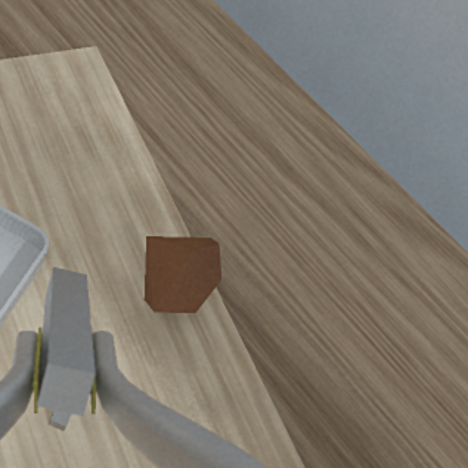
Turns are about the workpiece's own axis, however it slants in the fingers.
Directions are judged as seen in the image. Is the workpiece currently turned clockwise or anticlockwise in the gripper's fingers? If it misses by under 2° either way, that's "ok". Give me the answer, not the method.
Clockwise

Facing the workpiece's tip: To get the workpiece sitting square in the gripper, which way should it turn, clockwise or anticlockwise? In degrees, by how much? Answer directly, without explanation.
13° clockwise
